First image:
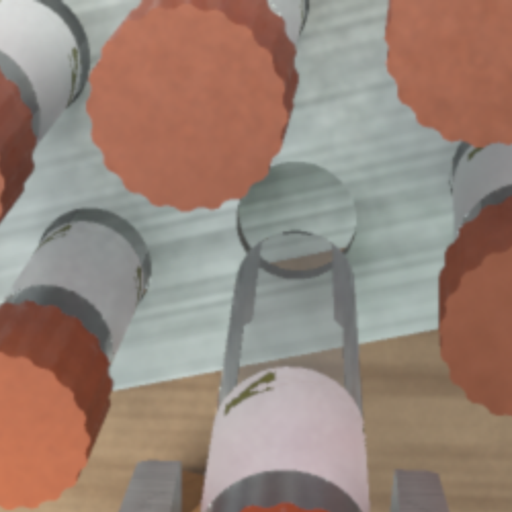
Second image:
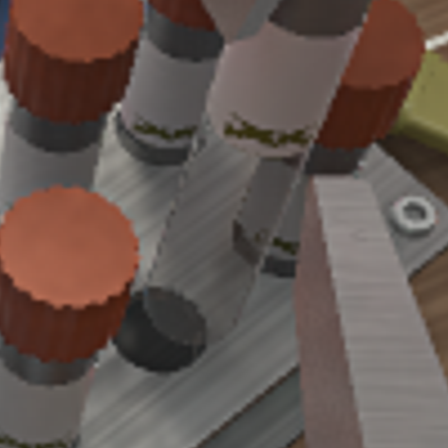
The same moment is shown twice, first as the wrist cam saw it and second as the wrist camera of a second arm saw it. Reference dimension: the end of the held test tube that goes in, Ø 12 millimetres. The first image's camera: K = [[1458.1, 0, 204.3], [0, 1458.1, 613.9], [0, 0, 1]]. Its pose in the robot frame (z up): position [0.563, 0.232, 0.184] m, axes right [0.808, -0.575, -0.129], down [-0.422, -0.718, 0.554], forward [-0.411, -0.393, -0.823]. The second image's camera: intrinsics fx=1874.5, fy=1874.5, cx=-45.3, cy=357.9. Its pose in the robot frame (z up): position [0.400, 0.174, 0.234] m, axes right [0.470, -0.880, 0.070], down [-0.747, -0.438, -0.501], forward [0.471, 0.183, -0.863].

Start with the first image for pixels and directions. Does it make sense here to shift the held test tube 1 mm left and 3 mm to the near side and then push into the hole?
Not yet. Swing the held test tube's back end 3 deg left and 3 deg to the far side, pivoting on its tip. Then make that move, and guide it straight in.
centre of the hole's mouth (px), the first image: x=295, y=221
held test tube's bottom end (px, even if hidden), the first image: x=294, y=286
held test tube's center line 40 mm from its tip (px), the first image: x=287, y=462
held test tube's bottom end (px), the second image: x=190, y=308
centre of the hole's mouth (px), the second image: x=158, y=329
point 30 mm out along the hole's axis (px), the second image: x=202, y=191
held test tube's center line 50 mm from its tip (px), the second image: x=299, y=17
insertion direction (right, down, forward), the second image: [-0.07, 0.50, 0.86]
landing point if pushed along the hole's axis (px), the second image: x=176, y=348
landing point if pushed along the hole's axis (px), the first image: x=302, y=253
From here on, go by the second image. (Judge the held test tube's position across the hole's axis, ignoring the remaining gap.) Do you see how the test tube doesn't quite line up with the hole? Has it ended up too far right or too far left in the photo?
It's ended up too far right.
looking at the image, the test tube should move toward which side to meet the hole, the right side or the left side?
the left side
